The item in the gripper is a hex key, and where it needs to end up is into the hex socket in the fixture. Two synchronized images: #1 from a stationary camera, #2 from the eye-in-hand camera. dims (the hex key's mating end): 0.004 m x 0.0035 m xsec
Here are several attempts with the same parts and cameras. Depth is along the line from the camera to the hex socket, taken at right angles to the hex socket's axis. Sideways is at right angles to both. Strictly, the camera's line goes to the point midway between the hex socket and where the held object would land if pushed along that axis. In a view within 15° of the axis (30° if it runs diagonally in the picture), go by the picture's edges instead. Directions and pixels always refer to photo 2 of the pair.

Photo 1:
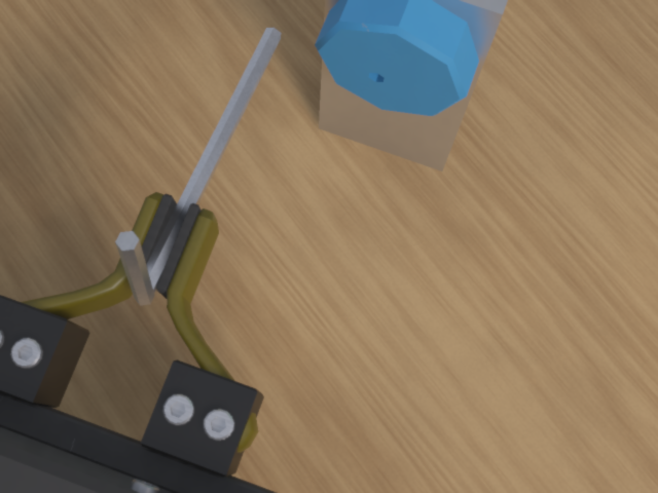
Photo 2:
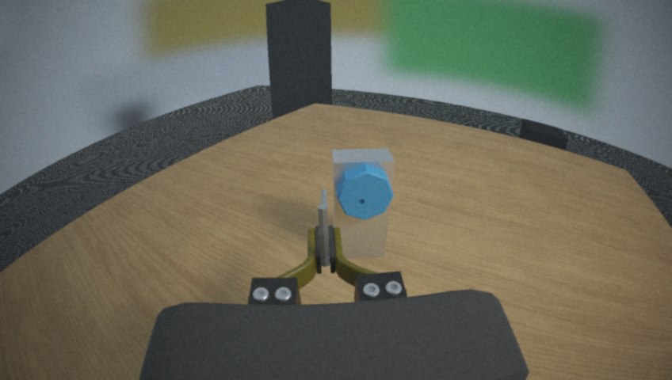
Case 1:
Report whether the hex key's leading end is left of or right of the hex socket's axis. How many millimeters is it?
Left, 22.7 mm
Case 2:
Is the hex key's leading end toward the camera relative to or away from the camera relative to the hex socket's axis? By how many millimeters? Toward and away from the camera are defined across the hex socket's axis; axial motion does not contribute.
Toward, 13.8 mm
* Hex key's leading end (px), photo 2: (323, 191)
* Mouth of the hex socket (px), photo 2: (361, 201)
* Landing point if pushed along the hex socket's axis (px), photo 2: (323, 188)

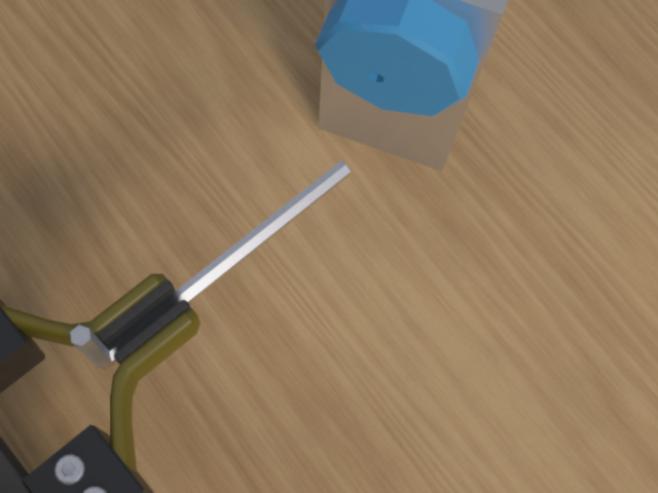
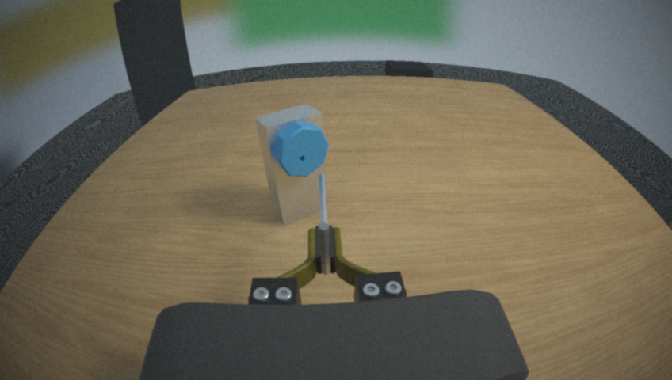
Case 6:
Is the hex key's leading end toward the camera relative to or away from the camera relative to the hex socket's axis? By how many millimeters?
Away, 1.5 mm
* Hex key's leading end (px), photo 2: (321, 176)
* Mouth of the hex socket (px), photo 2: (302, 158)
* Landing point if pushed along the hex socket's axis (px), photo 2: (303, 159)

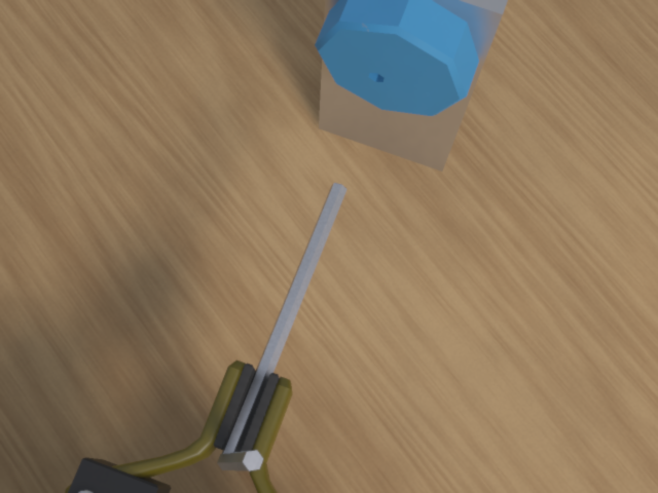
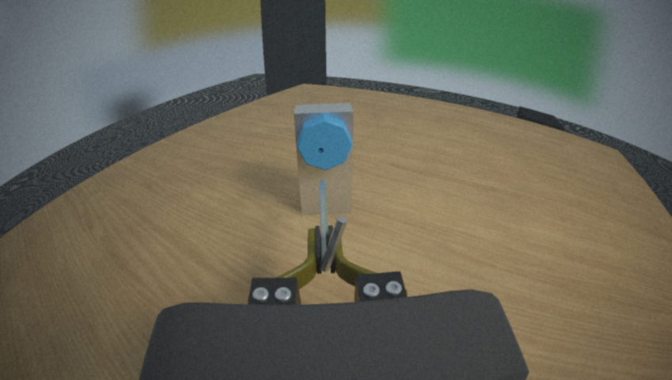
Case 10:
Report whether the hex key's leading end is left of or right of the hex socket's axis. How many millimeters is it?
Right, 0.4 mm
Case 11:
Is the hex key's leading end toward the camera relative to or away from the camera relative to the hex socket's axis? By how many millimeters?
Away, 9.5 mm
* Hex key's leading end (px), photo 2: (322, 182)
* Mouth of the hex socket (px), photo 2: (320, 150)
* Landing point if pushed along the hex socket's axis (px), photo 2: (322, 163)

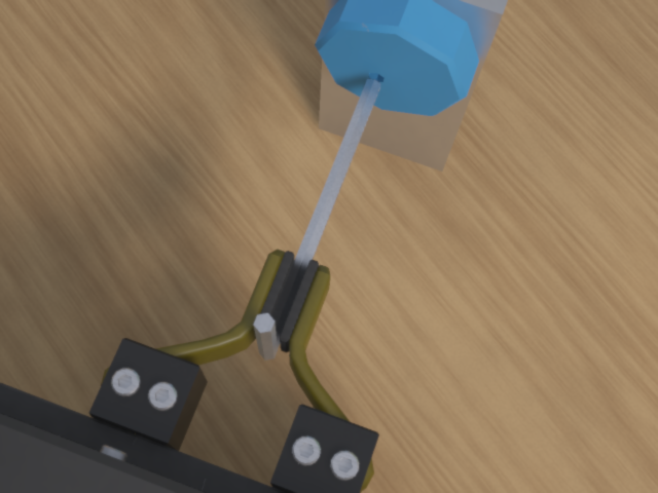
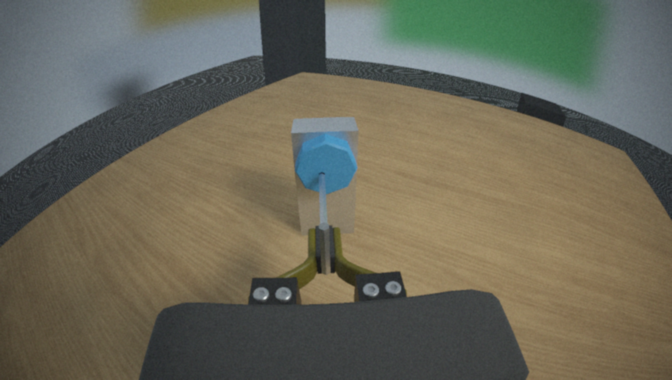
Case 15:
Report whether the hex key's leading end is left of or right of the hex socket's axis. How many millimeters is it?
0.0 mm
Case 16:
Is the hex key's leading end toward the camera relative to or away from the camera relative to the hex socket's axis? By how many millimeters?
0.0 mm
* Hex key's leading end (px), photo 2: (321, 176)
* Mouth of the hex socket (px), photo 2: (321, 174)
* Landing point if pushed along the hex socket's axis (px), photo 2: (321, 174)

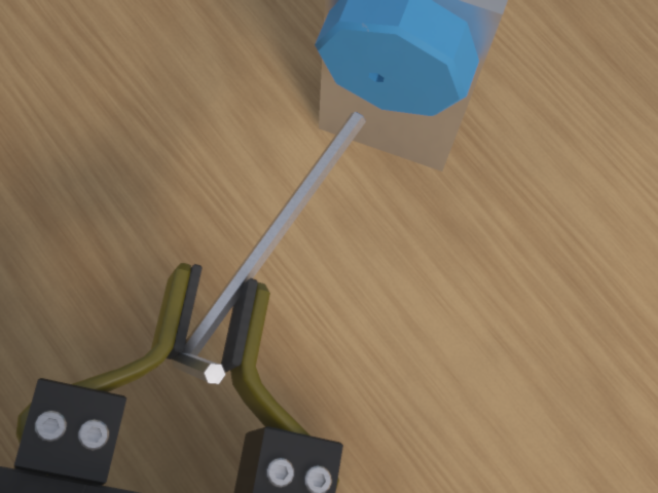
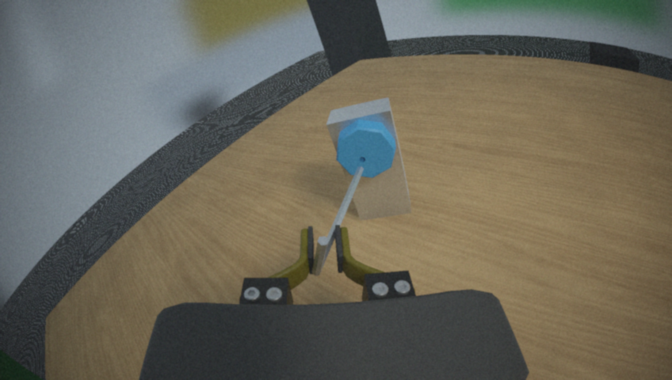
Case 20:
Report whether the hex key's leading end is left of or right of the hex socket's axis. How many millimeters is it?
Left, 0.7 mm
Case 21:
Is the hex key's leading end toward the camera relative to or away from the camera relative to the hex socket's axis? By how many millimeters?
Toward, 1.5 mm
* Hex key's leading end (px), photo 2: (360, 168)
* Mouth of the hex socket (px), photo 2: (362, 159)
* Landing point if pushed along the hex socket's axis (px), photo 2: (361, 157)
